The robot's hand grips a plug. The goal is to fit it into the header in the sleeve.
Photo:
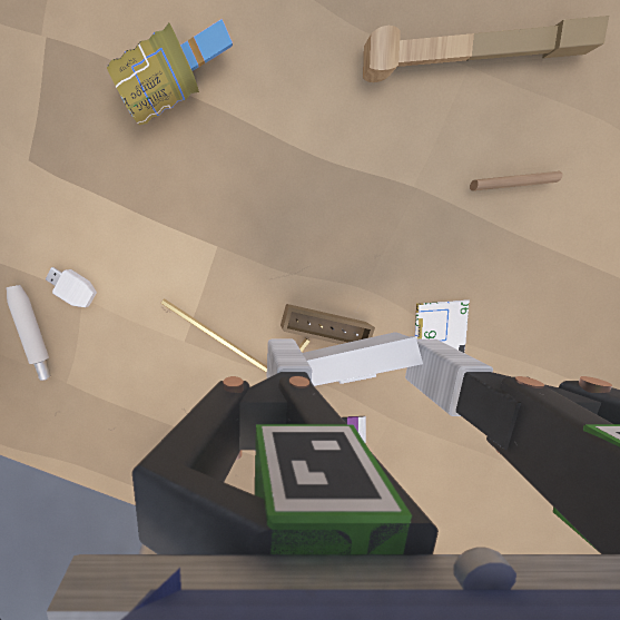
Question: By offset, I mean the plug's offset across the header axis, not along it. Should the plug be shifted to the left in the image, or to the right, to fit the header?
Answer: It should be shifted to the right.

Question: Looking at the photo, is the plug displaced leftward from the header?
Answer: Yes

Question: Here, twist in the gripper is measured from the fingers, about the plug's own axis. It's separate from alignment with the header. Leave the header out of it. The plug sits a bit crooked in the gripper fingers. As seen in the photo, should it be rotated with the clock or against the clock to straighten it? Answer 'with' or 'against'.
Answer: with

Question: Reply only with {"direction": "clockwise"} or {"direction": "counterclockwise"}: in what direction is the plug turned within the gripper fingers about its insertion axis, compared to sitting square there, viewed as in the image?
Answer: {"direction": "counterclockwise"}

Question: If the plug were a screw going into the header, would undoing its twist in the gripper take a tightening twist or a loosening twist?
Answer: It would take a tightening twist of 15.3 degrees.

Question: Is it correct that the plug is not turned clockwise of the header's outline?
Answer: Yes

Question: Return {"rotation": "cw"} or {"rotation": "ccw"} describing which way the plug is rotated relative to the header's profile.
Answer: {"rotation": "ccw"}

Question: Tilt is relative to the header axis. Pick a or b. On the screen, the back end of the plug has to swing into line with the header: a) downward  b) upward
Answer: a

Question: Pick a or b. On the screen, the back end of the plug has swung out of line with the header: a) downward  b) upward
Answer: b

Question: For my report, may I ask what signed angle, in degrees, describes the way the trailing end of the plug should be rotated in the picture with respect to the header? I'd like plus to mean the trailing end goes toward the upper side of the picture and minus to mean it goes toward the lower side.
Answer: -8.6°

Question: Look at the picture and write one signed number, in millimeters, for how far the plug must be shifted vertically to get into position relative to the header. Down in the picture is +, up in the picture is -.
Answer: -1.7 mm

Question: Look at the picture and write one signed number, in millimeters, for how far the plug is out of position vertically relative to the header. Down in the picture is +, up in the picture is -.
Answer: +1.7 mm

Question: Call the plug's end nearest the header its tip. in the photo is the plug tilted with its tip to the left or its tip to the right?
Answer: right

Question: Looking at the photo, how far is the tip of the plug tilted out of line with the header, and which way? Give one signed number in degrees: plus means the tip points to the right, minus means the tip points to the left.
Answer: 7.8°
